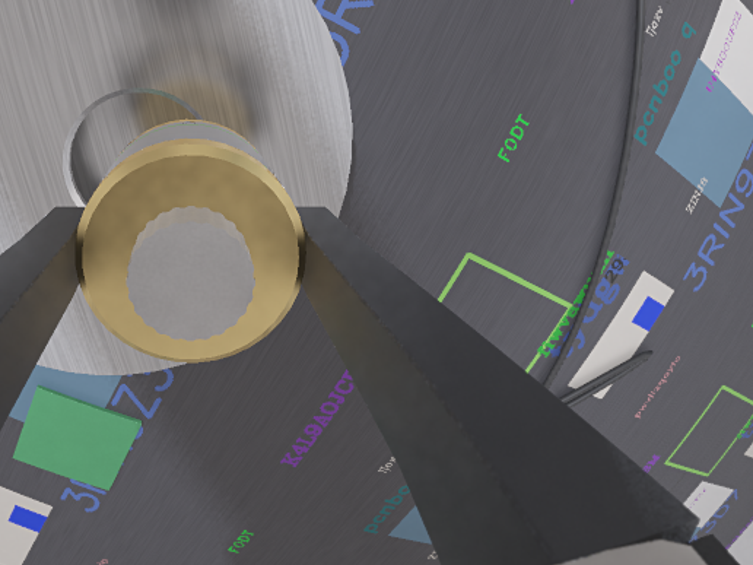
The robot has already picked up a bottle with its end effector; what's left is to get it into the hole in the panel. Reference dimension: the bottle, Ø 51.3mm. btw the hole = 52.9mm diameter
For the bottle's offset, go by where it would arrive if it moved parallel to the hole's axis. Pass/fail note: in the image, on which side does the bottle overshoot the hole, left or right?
Right

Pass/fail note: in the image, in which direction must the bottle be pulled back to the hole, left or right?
Left

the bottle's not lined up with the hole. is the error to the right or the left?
to the right

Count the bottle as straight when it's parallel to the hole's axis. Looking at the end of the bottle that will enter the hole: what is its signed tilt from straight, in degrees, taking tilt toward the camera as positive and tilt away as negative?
-5.1°

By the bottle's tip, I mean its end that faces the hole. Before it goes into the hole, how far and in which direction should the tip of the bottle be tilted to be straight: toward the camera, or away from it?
5.1° toward the camera
